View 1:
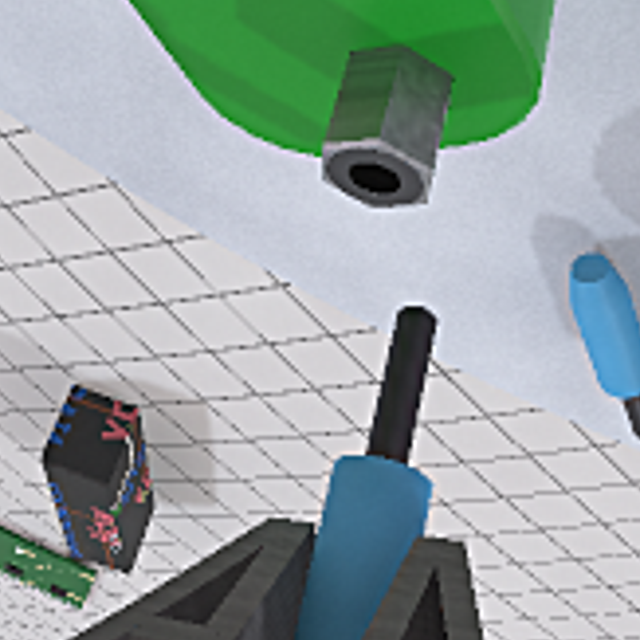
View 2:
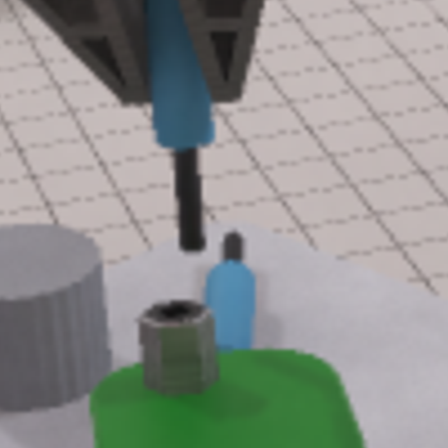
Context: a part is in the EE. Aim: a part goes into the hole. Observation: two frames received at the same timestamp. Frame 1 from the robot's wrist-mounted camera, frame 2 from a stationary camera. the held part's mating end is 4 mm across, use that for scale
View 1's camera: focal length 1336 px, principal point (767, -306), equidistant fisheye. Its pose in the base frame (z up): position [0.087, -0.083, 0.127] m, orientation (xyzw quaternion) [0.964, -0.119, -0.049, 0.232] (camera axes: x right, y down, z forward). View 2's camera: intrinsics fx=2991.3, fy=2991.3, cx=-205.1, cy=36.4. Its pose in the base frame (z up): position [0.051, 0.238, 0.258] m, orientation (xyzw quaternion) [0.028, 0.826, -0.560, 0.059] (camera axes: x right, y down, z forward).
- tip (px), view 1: (418, 312)
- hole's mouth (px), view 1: (374, 178)
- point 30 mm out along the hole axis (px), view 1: (302, 488)
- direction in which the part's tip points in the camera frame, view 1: [0.03, -0.55, 0.83]
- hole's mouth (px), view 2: (174, 311)
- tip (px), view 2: (192, 250)
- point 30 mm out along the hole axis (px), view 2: (155, 118)
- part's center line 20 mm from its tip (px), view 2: (183, 126)
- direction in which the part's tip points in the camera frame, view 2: [0.10, 0.96, 0.27]
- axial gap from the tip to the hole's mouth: 2.2 mm
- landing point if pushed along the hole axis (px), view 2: (194, 264)
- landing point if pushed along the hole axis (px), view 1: (422, 294)
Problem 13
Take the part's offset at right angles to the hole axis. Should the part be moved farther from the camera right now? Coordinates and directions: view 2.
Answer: No
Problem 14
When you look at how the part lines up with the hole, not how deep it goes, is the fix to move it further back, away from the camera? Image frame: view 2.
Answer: No
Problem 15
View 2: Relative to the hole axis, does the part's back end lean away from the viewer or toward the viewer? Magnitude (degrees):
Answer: 0°
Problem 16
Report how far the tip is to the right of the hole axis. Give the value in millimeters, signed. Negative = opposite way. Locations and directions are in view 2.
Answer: +3.5
